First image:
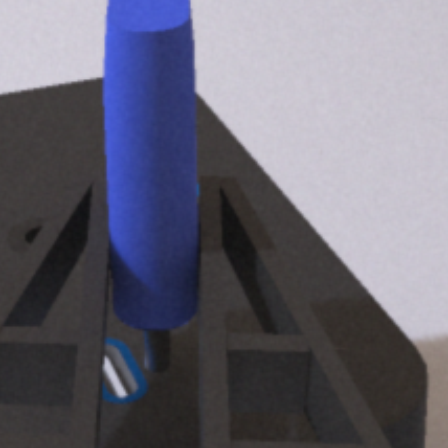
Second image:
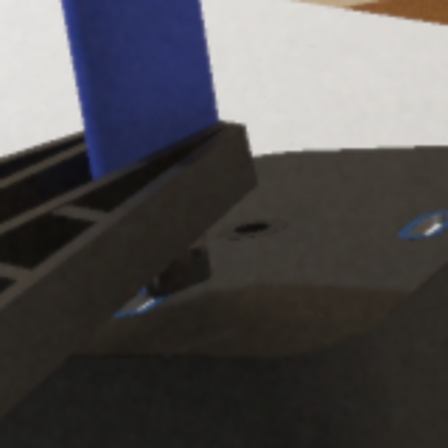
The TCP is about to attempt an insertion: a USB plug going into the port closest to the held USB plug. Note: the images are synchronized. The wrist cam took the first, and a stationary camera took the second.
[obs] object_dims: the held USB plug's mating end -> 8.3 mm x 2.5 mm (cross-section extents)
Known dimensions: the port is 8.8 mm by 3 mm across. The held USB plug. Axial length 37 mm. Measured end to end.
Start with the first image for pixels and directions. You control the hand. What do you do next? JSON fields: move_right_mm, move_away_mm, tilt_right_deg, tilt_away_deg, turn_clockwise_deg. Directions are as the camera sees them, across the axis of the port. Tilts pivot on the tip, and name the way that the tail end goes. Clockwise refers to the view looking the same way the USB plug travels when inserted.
{"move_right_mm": -4.6, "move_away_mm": -1.3, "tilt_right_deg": 0, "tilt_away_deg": 0, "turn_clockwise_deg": -20}
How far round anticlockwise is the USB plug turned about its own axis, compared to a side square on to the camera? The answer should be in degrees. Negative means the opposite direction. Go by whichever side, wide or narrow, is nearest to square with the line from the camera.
-2
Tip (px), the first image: [158, 348]
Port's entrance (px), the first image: [112, 370]
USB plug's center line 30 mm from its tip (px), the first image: [150, 76]
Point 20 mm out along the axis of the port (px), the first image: [105, 193]
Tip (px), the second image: [180, 287]
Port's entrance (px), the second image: [143, 300]
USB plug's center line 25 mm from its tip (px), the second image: [139, 48]
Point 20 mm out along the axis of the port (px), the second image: [110, 113]
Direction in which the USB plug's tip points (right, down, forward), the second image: [0.13, 0.93, 0.34]
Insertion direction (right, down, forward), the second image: [0.13, 0.93, 0.33]
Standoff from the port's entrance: 1 mm
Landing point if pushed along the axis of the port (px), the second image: [182, 300]
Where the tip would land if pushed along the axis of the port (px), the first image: [158, 360]
